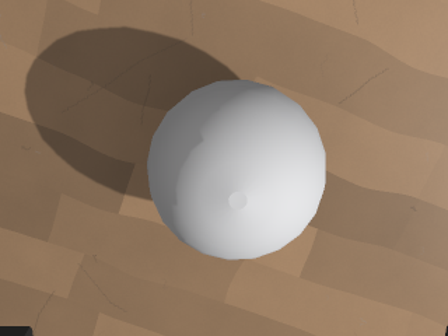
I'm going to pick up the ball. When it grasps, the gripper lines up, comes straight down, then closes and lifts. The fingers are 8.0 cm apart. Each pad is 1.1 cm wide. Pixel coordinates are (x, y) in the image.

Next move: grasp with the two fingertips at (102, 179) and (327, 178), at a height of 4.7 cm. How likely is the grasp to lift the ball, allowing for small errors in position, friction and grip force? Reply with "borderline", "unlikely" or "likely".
borderline
